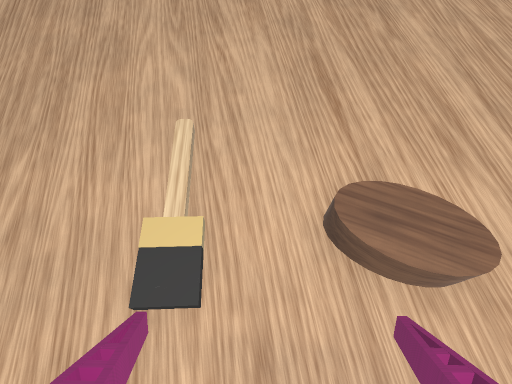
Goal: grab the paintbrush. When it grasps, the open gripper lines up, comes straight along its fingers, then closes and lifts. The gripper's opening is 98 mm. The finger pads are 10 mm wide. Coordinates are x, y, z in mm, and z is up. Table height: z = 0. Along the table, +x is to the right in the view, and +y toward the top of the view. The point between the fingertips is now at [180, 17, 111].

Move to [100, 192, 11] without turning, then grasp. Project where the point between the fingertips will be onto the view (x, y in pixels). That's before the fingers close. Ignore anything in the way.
[179, 140]

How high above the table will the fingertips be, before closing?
11 mm

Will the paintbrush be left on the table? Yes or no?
No
